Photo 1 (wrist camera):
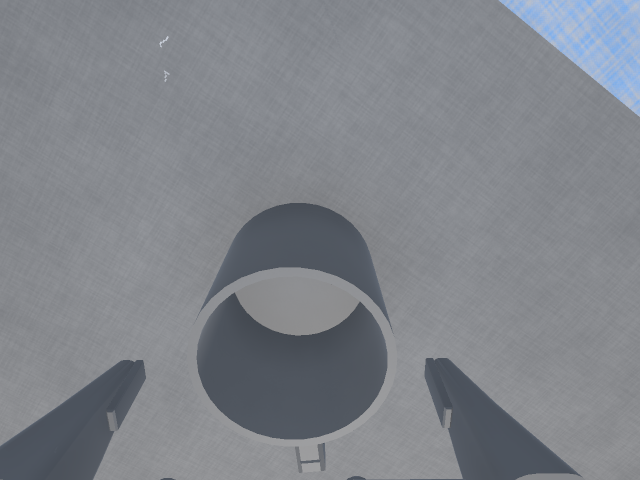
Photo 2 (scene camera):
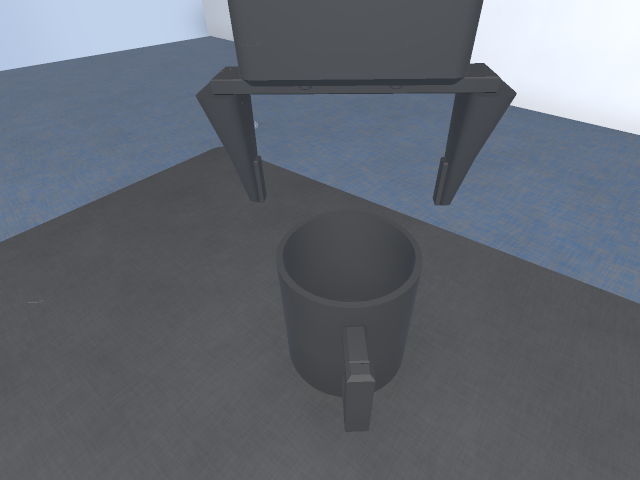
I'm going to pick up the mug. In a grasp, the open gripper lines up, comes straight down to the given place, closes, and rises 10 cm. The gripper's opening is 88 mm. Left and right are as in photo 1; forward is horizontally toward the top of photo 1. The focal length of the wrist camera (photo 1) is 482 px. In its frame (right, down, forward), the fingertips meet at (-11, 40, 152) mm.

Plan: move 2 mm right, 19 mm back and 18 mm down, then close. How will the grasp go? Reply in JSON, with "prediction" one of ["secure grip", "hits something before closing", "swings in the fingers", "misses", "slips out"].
{"prediction": "misses"}

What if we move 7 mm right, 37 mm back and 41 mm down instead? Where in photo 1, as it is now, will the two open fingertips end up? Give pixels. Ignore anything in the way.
(205, 386) and (414, 384)

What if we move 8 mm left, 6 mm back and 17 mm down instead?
(139, 354) and (390, 352)

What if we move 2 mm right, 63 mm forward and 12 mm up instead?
(105, 178) and (460, 177)

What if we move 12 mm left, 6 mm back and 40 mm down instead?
(149, 323) and (371, 322)
